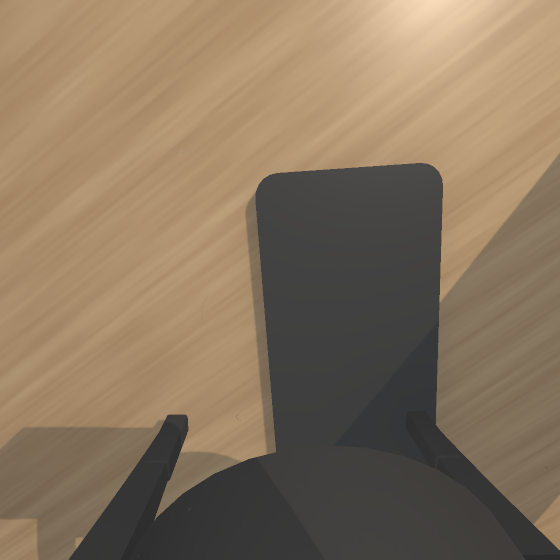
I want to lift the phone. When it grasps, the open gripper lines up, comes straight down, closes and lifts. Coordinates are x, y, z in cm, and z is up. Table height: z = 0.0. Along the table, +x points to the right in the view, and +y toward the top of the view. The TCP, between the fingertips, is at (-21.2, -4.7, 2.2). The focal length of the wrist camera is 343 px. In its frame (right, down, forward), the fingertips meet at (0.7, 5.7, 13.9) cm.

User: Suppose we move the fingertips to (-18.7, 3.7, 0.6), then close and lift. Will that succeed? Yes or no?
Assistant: Yes
